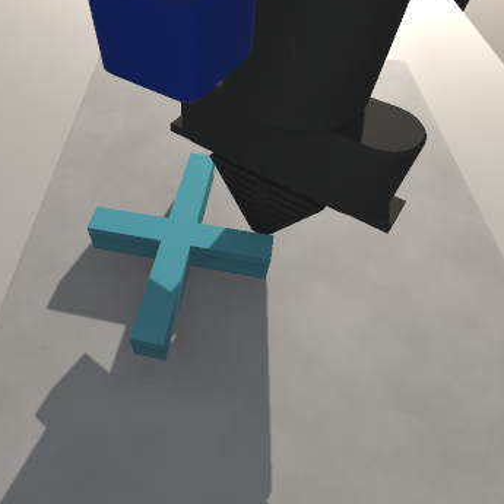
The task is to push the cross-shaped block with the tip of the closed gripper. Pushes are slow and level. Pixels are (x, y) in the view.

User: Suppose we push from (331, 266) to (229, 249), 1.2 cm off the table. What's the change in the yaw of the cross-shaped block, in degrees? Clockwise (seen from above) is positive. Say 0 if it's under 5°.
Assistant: 0
